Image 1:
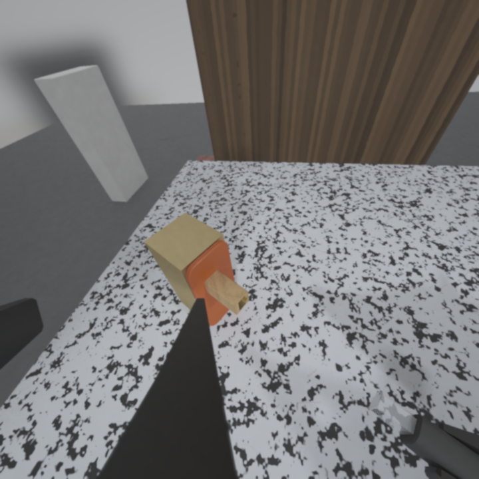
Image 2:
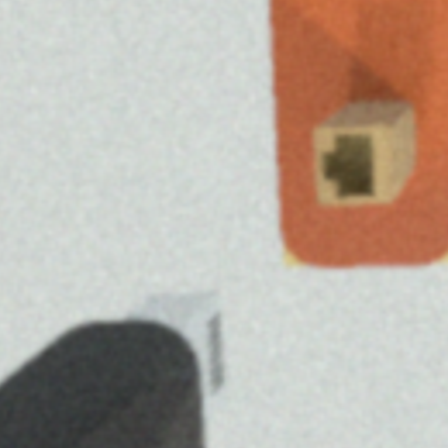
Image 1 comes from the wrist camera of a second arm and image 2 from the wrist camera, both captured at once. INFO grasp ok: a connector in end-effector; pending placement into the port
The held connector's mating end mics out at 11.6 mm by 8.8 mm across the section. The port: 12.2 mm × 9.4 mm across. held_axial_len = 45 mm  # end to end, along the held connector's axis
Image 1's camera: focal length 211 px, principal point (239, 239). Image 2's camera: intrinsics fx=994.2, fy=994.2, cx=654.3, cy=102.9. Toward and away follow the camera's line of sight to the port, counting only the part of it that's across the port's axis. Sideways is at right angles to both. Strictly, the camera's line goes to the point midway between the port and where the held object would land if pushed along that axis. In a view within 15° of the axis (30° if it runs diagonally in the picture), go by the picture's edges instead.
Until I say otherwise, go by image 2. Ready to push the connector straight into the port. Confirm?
Yes. It's lined up and straight, so slide it straight in.
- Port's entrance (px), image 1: (242, 303)
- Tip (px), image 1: (374, 401)
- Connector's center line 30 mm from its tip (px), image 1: (449, 457)
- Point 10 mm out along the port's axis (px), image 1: (253, 311)
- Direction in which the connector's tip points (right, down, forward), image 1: [-0.76, -0.43, 0.49]
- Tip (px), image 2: (189, 345)
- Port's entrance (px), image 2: (354, 165)
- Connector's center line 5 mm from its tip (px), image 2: (171, 365)
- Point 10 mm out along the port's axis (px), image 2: (343, 177)
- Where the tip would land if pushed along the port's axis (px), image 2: (354, 164)
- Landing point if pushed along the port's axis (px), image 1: (242, 303)
